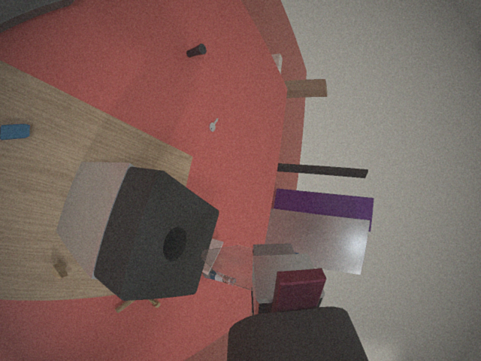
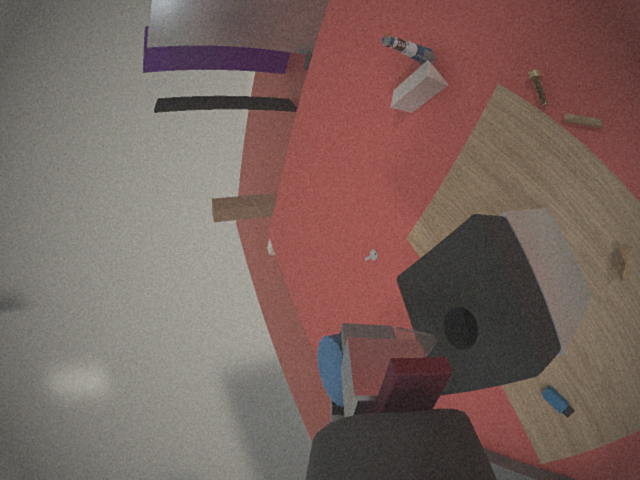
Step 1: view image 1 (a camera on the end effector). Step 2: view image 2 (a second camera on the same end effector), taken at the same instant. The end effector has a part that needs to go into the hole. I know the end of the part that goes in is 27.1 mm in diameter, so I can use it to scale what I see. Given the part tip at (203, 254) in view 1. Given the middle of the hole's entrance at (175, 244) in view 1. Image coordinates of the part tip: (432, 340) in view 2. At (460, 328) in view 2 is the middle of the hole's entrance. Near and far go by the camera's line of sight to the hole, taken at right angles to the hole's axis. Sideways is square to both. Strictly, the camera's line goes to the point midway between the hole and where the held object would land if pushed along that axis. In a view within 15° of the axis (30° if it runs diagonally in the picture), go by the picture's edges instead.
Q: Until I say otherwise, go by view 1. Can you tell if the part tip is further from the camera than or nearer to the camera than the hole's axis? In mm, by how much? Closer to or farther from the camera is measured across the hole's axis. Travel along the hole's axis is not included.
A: 0.5 mm nearer
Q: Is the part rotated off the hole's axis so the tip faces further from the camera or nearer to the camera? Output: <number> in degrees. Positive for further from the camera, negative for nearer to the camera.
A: 1
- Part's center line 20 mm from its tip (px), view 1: (228, 262)
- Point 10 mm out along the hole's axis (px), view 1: (185, 247)
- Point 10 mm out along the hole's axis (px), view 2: (450, 332)
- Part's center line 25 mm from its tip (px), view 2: (399, 352)
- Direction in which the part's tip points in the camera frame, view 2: [0.91, -0.04, 0.42]
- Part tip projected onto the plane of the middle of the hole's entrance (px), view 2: (460, 329)
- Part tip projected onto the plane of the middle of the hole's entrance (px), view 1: (175, 244)
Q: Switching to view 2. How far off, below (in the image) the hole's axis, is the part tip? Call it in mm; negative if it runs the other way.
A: 0.5
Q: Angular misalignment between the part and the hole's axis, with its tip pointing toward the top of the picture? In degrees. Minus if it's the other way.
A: 1
